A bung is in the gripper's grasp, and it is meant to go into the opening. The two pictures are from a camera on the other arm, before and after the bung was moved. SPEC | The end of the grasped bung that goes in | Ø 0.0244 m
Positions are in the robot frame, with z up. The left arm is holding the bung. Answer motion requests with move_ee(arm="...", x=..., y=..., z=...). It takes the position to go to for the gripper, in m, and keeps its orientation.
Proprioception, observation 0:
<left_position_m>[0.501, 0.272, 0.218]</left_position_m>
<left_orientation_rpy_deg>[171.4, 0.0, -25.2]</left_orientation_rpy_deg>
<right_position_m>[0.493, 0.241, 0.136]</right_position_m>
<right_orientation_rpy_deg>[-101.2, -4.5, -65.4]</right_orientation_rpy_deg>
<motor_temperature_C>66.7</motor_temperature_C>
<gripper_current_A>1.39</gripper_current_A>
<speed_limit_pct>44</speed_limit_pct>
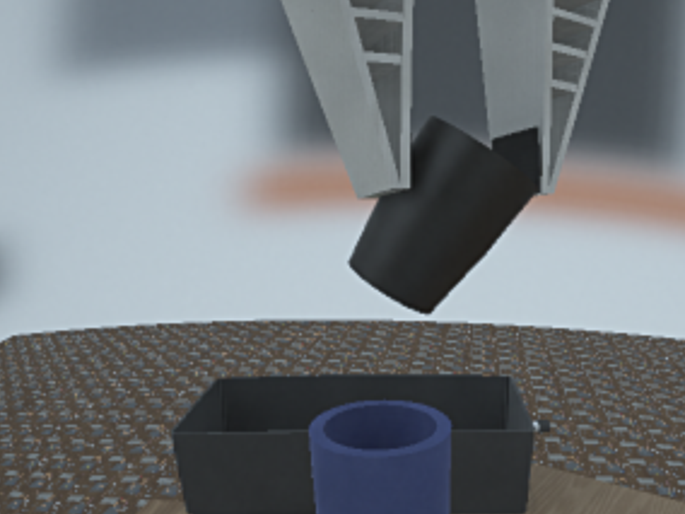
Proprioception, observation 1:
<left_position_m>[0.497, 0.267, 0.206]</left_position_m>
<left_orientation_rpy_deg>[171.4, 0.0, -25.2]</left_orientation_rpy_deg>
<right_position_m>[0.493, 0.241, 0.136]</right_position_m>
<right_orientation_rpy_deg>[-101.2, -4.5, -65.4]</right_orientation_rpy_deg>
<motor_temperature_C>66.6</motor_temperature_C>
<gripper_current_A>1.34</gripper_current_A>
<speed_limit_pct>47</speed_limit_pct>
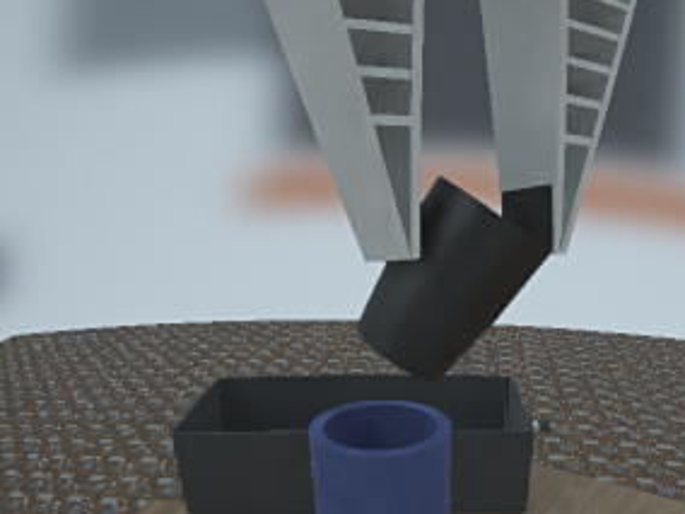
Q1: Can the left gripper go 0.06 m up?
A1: move_ee(arm="left", x=0.497, y=0.267, z=0.266)
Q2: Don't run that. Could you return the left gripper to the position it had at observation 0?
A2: move_ee(arm="left", x=0.501, y=0.272, z=0.218)
